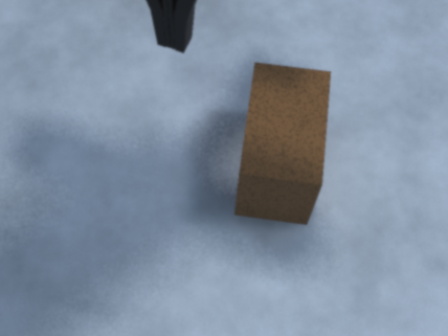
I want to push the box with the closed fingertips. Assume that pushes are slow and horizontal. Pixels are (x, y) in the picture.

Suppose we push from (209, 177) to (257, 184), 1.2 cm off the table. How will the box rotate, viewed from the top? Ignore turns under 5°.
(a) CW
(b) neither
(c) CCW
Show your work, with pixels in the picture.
In the picture, it goes mostly right.
The center of mass is at (281, 145). Projected to the push's height, it's at (278, 159).
The push's line passes below the center of mass.
Pushing right, below the center of mass, turns it counterclockwise.
Answer: c
